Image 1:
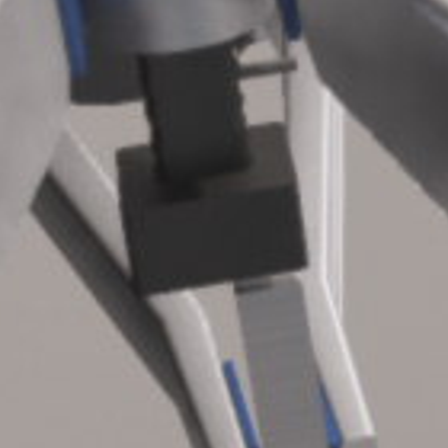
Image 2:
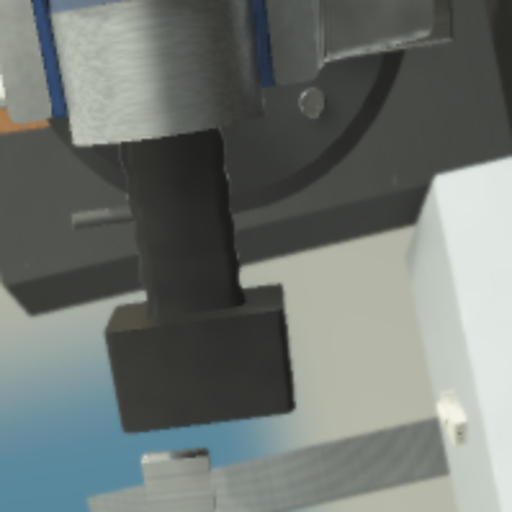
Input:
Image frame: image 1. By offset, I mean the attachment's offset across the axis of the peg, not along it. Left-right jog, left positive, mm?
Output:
-4.6 mm
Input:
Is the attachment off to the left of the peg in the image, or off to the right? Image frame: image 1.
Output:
It's off to the left.
